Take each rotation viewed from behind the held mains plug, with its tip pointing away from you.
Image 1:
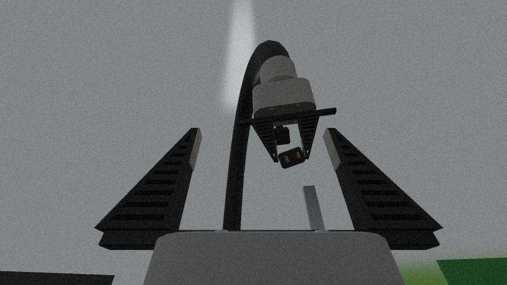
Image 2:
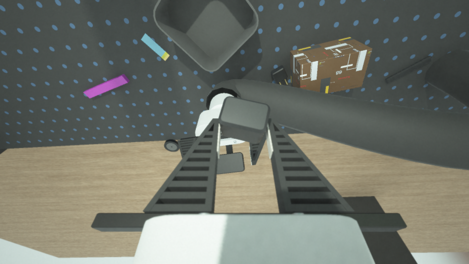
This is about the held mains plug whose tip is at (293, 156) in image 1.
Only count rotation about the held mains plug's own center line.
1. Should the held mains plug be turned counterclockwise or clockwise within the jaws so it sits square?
counterclockwise
